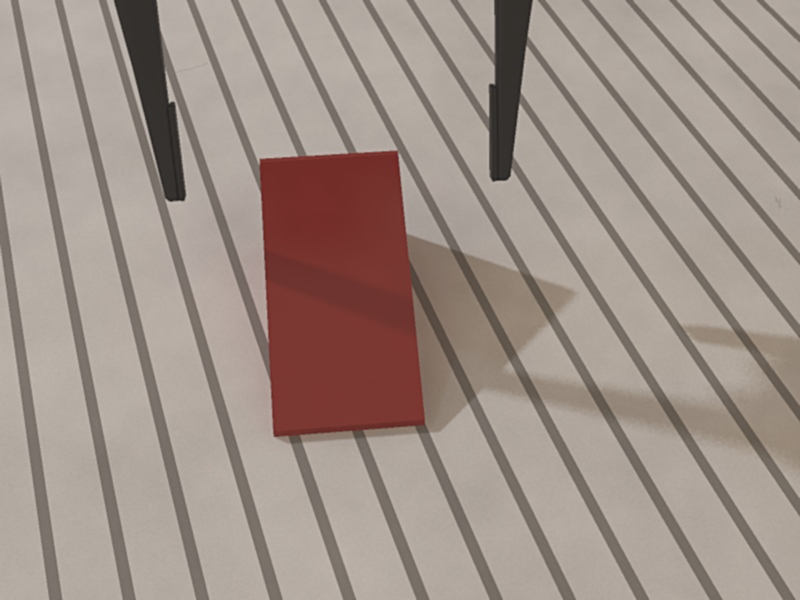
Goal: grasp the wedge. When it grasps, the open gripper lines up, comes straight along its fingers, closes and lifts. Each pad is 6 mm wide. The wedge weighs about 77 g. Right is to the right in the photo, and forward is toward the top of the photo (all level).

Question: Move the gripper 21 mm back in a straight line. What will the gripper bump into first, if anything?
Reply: Nothing
